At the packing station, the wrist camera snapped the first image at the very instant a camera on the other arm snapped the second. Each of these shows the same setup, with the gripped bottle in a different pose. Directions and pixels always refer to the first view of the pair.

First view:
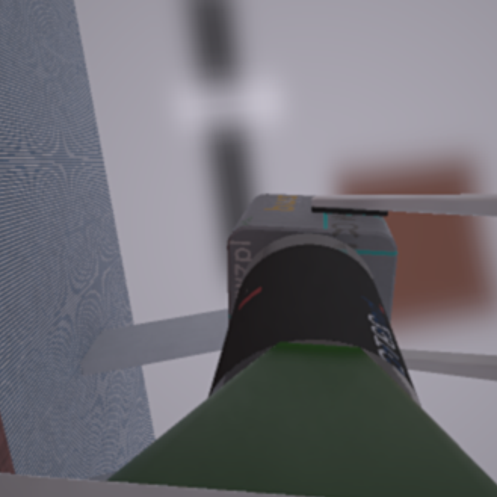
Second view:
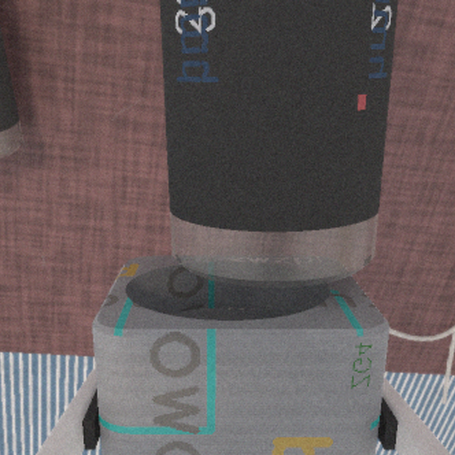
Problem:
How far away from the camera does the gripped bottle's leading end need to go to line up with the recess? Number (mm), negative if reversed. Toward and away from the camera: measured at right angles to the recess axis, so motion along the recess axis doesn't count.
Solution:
9.7
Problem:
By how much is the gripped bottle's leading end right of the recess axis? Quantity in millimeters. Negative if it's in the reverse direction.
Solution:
-1.6
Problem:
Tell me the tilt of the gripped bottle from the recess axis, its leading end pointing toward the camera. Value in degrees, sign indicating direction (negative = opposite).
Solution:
1
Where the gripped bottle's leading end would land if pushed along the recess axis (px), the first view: (307,286)

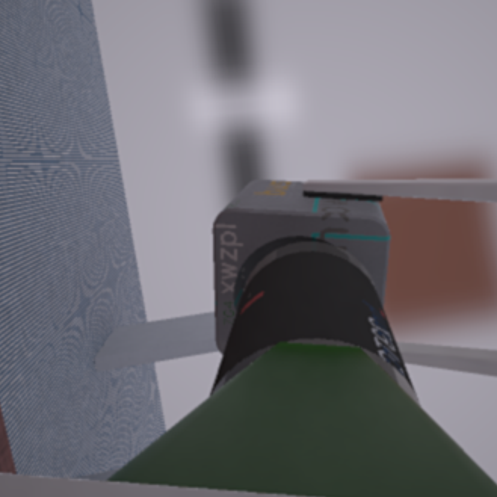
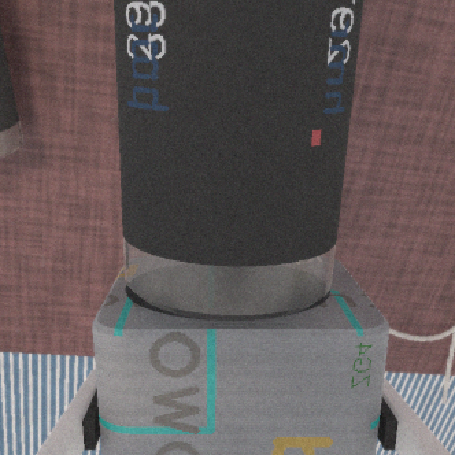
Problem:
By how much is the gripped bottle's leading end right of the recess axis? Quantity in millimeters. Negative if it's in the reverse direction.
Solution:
3.4
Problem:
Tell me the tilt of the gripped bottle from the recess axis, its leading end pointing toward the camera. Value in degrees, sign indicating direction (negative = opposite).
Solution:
-2
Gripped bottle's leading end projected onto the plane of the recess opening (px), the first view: (310,300)

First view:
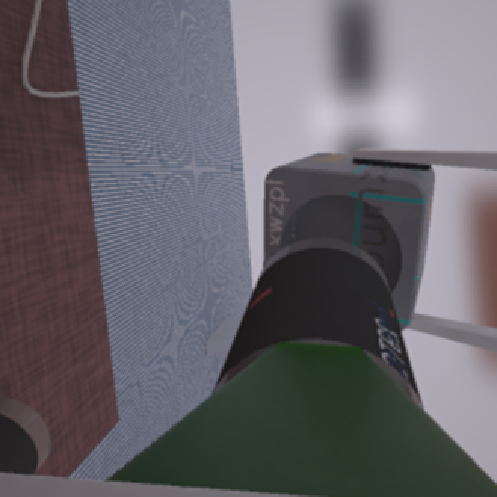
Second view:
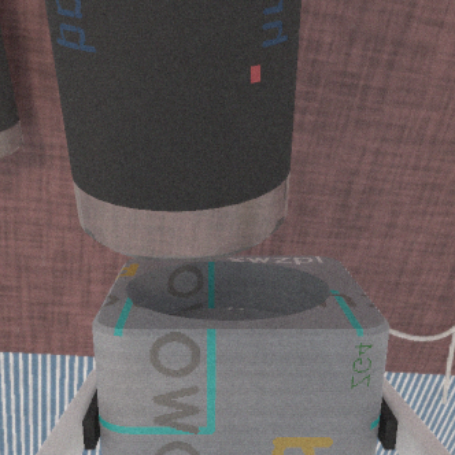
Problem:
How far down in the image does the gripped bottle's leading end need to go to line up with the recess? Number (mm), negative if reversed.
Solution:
-9.5
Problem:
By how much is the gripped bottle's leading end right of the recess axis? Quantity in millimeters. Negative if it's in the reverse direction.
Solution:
-1.1
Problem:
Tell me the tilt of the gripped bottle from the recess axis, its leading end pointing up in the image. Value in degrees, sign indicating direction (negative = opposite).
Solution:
1
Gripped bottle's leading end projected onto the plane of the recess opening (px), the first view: (334,281)

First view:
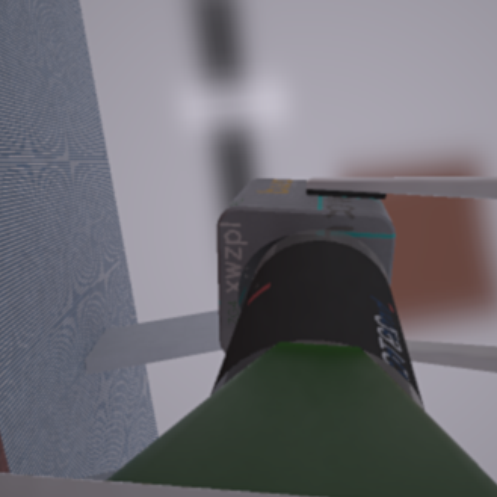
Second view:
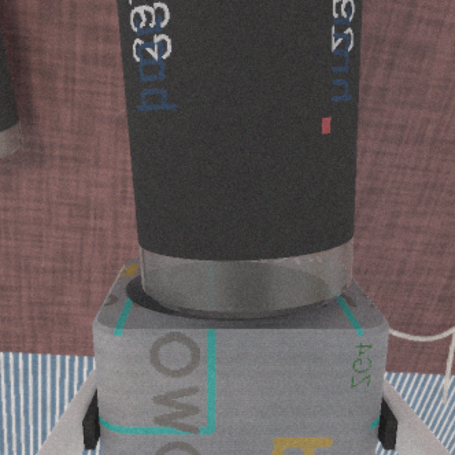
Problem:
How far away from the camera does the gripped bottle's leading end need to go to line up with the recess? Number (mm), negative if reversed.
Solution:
4.0
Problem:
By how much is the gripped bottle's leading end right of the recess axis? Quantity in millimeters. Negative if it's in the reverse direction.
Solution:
5.0
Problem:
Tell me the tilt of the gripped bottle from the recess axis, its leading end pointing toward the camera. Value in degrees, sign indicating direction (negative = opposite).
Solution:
3
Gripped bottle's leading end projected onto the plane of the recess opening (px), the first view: (320,288)

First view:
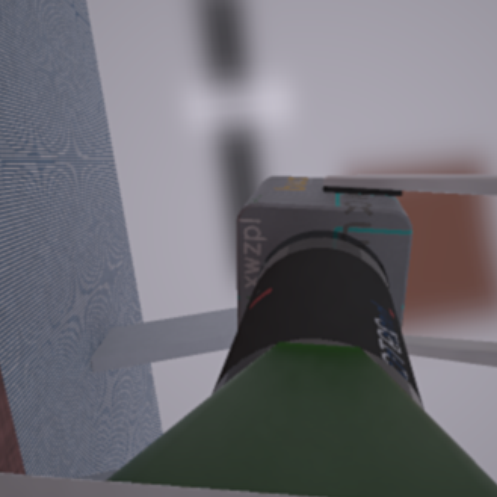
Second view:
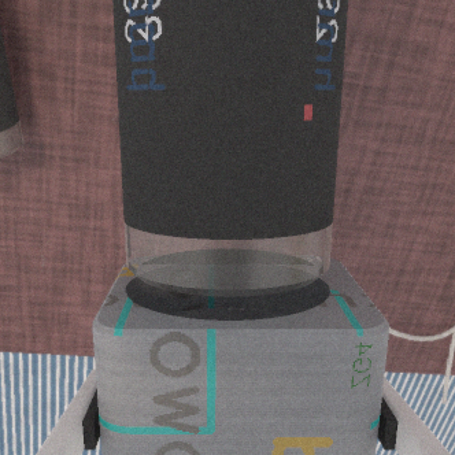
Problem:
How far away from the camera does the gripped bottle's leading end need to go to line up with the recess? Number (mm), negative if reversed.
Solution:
0.0
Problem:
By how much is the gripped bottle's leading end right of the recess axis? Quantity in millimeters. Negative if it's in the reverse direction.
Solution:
0.0
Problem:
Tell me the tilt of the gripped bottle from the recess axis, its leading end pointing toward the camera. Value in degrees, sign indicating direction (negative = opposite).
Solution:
0
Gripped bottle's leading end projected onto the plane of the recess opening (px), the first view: (322,293)
